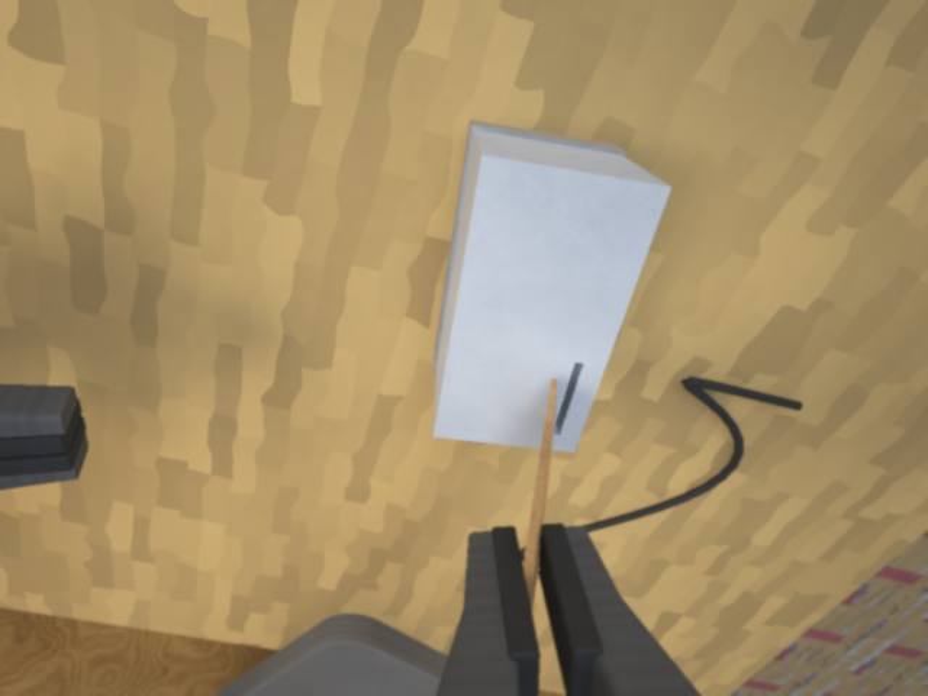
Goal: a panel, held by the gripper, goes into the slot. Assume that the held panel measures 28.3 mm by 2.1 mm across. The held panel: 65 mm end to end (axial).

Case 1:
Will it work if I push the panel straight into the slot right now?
Not yet. Swing the panel's back end 13° to the right and 6° away from the viewer, pivoting on its tip. Roll it 11° clockwise, as seen from its back end. Shift the panel 5.9 mm to the right and 2.2 mm toward the viewer. Then slide it straight in.
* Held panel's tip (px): (551, 415)
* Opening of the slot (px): (567, 400)
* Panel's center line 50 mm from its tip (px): (535, 541)
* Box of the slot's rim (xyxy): [551, 362, 583, 435]
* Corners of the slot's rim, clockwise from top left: (575, 362), (583, 363), (559, 435), (551, 434)
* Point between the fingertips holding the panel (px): (527, 550)
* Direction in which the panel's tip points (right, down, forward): [0.23, -0.48, 0.85]
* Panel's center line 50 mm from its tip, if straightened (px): (588, 549)
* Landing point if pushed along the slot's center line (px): (550, 411)
